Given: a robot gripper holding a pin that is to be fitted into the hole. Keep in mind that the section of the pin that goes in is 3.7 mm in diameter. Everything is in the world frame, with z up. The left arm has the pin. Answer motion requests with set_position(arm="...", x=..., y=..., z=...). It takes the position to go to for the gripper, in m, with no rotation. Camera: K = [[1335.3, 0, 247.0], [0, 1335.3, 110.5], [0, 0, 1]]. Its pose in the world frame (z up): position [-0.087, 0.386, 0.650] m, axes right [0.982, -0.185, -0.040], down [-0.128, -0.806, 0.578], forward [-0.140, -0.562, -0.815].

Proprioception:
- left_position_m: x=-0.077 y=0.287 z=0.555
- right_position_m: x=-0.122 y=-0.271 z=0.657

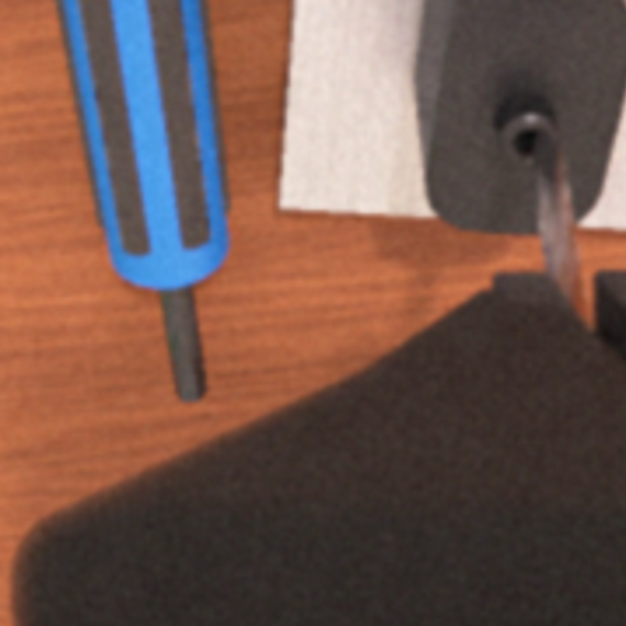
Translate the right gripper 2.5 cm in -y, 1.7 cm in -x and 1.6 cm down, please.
set_position(arm="right", x=-0.139, y=-0.296, z=0.641)
